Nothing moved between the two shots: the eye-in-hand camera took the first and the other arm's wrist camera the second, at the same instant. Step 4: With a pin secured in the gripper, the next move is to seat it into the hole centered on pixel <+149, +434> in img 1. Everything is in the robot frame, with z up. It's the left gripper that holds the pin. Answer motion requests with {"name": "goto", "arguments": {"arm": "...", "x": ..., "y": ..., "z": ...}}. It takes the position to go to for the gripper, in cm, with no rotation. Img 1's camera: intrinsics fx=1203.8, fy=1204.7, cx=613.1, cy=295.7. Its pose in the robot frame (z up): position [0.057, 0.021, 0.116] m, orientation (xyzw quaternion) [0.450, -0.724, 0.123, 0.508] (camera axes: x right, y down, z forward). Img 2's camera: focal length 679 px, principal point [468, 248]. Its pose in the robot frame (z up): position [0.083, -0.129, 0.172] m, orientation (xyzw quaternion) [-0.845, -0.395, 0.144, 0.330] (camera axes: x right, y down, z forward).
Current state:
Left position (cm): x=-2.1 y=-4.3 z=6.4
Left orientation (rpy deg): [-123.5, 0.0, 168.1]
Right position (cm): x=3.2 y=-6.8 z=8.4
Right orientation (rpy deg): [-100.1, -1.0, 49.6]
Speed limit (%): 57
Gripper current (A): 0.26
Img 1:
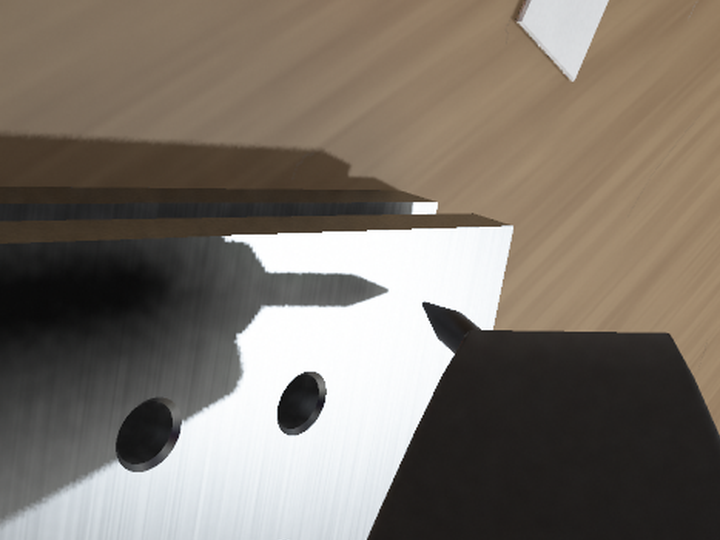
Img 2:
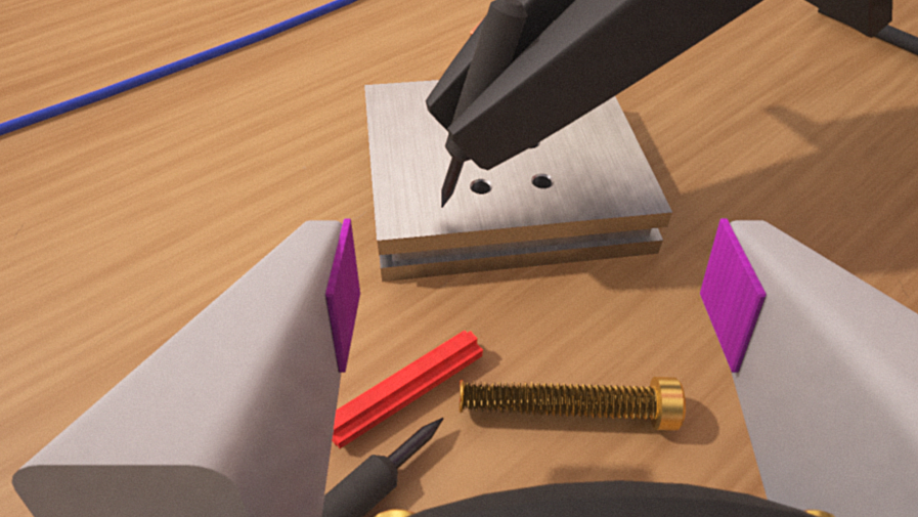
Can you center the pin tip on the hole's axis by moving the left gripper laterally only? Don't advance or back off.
{"name": "goto", "arguments": {"arm": "left", "x": -1.3, "y": -1.2, "z": 6.4}}
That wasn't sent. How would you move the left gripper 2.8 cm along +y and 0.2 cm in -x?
{"name": "goto", "arguments": {"arm": "left", "x": -2.3, "y": -1.5, "z": 6.4}}
